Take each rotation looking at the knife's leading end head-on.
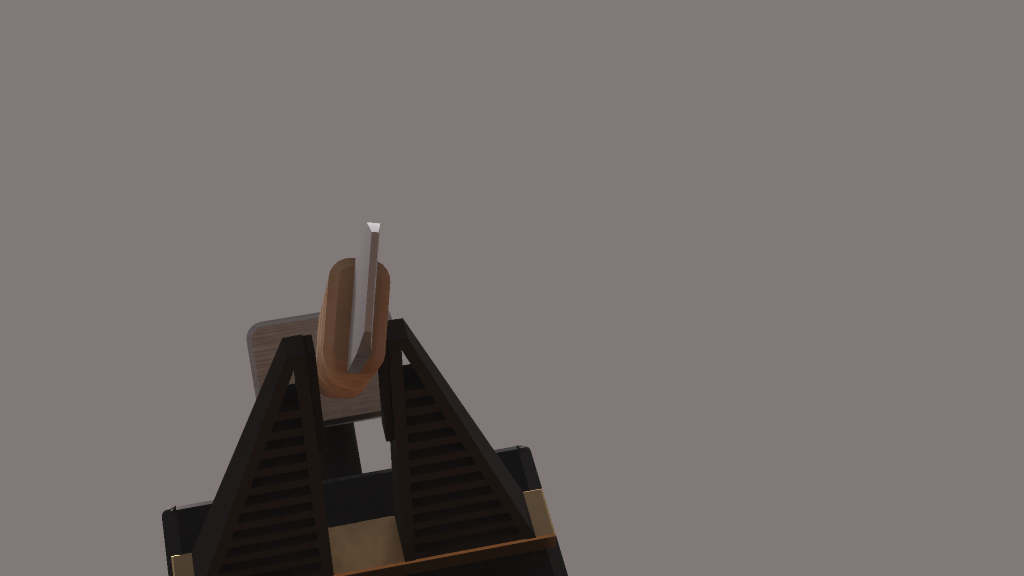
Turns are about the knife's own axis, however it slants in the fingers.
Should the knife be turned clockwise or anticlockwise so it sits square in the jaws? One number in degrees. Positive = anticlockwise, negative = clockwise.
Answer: 14
